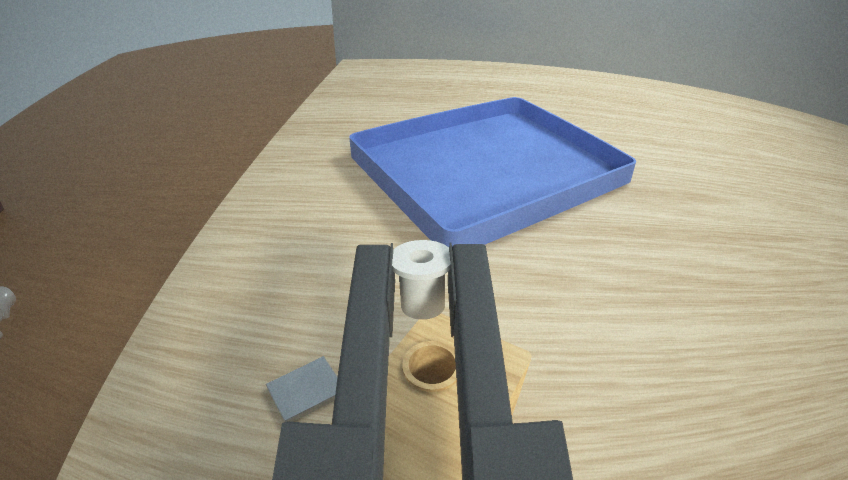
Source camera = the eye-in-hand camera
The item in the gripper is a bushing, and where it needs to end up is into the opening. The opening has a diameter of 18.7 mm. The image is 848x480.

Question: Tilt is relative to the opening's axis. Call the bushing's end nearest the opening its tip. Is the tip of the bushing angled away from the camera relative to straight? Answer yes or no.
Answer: no
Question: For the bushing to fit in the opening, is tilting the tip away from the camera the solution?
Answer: Yes
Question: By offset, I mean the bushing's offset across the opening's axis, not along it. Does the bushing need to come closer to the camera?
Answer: Yes.
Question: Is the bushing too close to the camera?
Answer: No.
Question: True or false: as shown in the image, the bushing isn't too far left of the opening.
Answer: False
